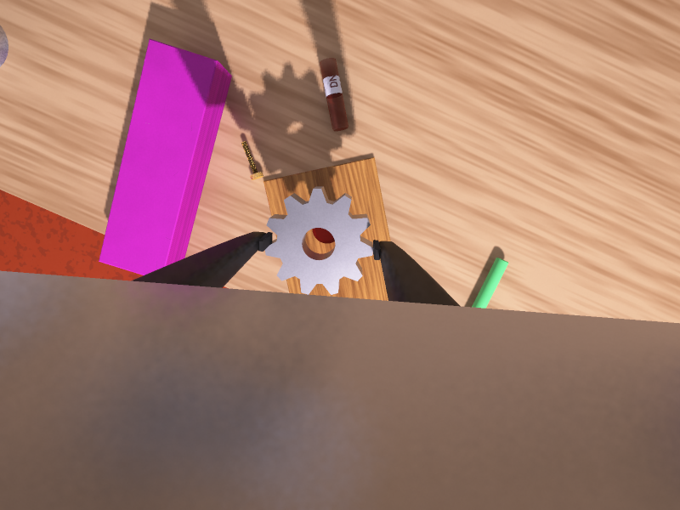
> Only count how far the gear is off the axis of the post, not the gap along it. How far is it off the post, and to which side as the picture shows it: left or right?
2.5 mm to the left

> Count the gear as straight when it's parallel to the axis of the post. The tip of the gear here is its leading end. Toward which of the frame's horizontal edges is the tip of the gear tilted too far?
Toward the top edge

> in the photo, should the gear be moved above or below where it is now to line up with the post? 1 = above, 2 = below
1
